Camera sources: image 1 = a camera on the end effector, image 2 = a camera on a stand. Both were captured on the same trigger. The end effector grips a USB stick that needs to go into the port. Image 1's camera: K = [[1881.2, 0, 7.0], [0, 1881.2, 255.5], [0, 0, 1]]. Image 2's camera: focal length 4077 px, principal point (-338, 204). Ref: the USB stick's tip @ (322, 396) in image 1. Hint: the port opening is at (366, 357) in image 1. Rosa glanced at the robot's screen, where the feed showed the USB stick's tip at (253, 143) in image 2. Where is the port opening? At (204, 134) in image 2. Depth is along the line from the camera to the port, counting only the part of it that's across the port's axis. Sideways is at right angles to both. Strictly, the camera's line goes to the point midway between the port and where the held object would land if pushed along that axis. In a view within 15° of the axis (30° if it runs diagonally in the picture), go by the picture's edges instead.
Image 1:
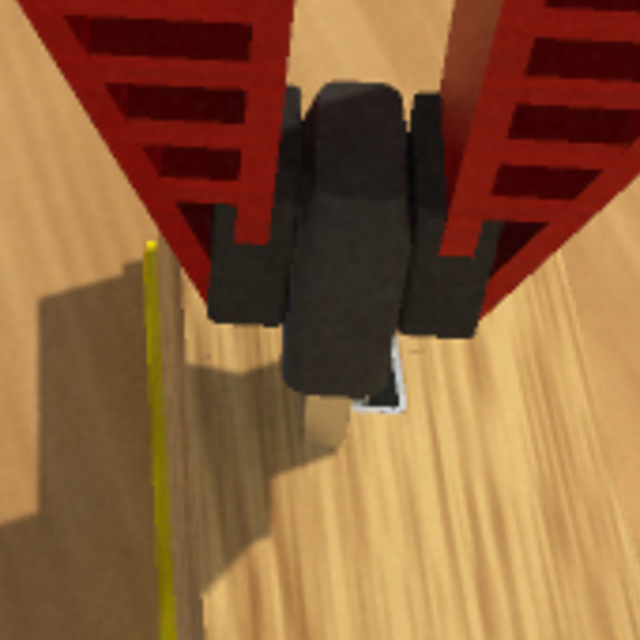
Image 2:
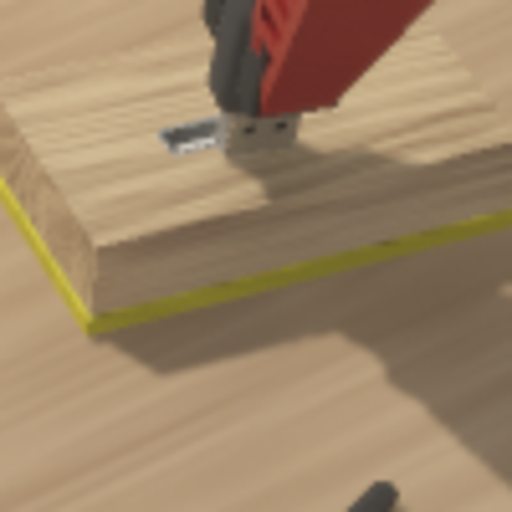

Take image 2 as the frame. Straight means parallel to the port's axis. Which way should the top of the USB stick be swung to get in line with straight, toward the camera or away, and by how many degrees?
Away from the camera, 5°

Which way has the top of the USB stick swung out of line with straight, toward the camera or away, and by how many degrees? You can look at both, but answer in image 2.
Toward the camera, 5°

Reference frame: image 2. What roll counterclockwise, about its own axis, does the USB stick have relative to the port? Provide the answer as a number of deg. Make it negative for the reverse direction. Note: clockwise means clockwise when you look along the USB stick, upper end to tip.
-6

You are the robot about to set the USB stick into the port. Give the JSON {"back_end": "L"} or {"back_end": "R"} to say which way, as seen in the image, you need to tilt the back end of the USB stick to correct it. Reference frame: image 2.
{"back_end": "L"}

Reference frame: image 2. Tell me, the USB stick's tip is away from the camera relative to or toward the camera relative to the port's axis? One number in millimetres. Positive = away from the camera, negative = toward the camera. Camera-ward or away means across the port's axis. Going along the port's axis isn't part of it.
-1.7

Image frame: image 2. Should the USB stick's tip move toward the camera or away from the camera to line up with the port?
Away
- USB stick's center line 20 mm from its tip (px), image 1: (341, 268)
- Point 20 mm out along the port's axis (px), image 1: (414, 223)
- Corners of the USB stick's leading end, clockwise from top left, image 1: (300, 347), (344, 350), (345, 448), (298, 445)
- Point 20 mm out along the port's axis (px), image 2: (213, 36)
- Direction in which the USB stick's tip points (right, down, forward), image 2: [-0.06, 0.68, 0.73]
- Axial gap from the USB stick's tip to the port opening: 0.7 mm
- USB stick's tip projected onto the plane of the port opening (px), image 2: (253, 146)
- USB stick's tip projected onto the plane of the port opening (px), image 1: (320, 401)

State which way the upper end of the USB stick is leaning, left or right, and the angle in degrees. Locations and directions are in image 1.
Left, 6 degrees

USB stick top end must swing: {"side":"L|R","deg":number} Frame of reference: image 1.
{"side":"R","deg":6}
